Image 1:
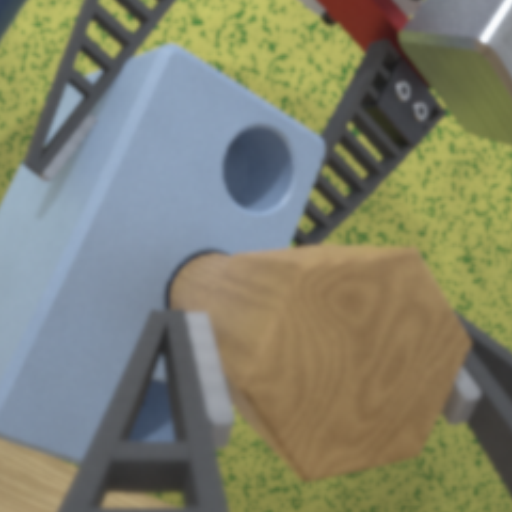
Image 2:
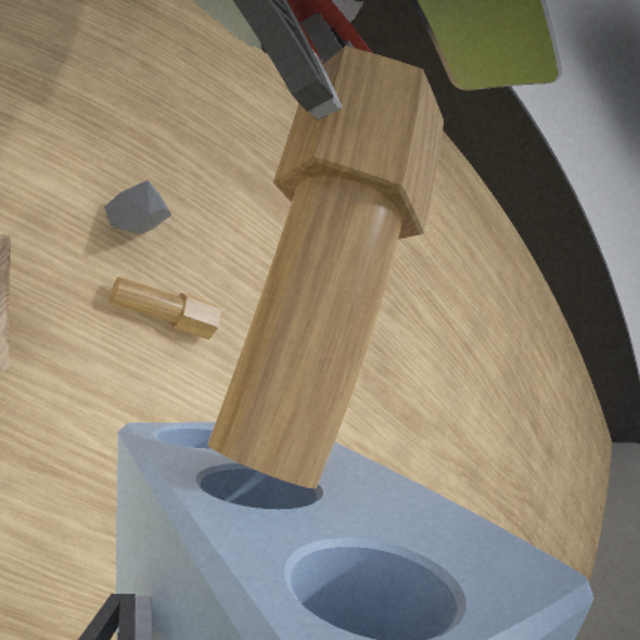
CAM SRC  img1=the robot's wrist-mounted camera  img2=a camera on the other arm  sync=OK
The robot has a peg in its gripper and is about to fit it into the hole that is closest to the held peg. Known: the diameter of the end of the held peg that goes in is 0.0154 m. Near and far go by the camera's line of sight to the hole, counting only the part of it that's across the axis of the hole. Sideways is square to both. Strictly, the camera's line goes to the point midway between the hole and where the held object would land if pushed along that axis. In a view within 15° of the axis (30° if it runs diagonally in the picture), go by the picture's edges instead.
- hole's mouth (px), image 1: (207,295)
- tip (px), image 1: (214,298)
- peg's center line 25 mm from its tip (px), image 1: (253,316)
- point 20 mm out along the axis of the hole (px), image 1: (271,319)
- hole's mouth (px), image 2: (259,483)
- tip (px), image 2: (262,465)
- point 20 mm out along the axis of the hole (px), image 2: (274,328)
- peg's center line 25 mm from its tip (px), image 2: (325,286)
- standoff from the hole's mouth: 2.5 mm
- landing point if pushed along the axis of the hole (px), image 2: (260,483)
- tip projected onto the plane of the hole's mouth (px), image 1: (207,295)
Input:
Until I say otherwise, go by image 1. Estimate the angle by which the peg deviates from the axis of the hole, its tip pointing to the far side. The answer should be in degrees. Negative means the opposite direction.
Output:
18
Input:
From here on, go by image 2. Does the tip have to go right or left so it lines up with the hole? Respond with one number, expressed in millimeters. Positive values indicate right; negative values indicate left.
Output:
-0.1
